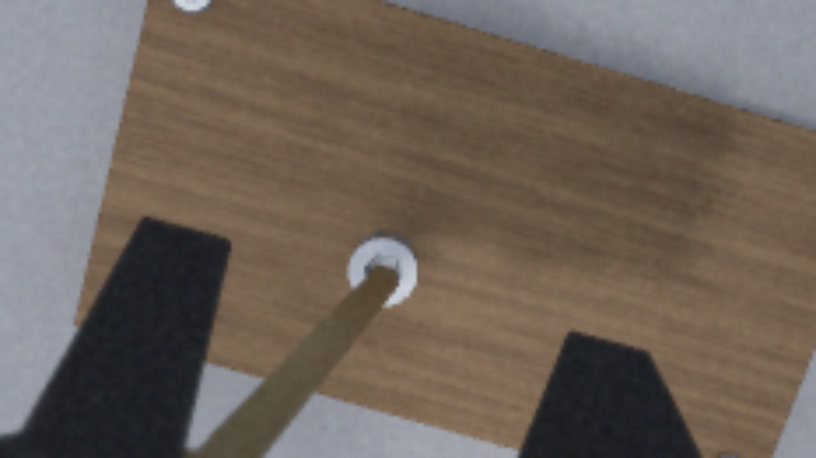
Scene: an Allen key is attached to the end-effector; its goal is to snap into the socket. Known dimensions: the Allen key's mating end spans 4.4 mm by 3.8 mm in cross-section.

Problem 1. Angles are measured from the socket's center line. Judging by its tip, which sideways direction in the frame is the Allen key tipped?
Right
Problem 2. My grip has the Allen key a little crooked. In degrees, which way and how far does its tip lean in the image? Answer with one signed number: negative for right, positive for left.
-7°
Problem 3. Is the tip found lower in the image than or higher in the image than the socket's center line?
Higher
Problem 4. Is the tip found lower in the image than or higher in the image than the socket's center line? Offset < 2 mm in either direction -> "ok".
ok
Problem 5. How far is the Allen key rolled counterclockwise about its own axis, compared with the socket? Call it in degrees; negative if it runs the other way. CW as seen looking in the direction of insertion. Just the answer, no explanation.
4
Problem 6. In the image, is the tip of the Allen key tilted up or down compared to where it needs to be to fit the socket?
down
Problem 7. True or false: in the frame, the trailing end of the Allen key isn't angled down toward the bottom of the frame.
True
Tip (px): (383, 280)
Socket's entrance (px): (382, 272)
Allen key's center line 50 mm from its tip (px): (306, 367)
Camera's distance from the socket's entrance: 18.0 cm
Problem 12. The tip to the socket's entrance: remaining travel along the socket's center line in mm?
Hard to tell when looking along the axis: probably 2 to 21 mm. A side view would help.
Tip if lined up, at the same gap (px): (381, 291)
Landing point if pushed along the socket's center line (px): (384, 262)
